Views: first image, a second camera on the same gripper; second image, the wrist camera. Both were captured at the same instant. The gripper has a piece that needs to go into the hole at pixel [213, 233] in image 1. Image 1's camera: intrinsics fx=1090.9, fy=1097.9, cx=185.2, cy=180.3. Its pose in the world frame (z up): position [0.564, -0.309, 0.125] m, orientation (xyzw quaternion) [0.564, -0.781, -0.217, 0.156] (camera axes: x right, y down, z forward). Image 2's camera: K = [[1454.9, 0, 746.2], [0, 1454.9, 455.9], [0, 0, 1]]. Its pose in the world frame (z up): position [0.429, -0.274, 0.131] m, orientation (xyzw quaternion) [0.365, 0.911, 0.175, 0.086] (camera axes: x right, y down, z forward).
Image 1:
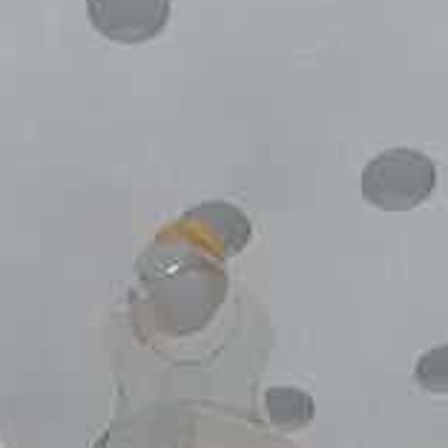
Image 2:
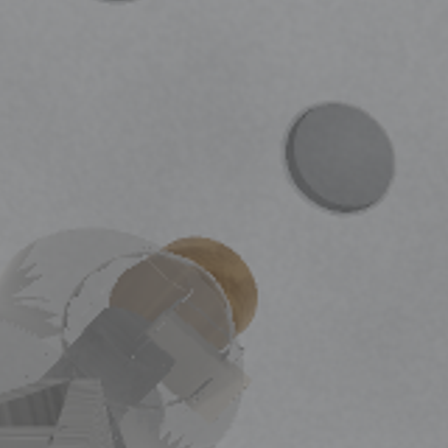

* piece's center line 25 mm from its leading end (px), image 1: [188, 382]
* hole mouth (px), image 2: [338, 159]
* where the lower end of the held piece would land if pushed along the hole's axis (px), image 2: [274, 237]
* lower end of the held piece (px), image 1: [187, 248]
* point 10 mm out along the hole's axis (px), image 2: [306, 181]
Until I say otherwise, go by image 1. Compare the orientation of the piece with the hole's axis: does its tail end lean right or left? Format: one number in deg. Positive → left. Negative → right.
0
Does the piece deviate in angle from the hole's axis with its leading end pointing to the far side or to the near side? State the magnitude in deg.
0°
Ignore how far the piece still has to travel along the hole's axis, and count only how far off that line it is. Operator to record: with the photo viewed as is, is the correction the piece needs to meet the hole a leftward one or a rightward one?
Rightward
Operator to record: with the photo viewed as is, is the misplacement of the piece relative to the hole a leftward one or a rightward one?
Leftward
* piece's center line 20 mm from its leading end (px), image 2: [104, 363]
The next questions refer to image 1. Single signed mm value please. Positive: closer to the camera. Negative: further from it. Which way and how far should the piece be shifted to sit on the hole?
-9.9
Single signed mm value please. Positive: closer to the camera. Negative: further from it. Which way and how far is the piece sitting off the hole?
9.9
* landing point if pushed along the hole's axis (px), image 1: [187, 175]
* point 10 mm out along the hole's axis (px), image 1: [215, 274]
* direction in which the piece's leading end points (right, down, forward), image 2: [0.03, -0.38, 0.92]
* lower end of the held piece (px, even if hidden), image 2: [205, 289]
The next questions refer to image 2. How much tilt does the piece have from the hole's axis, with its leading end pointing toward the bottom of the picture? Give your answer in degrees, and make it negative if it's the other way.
0
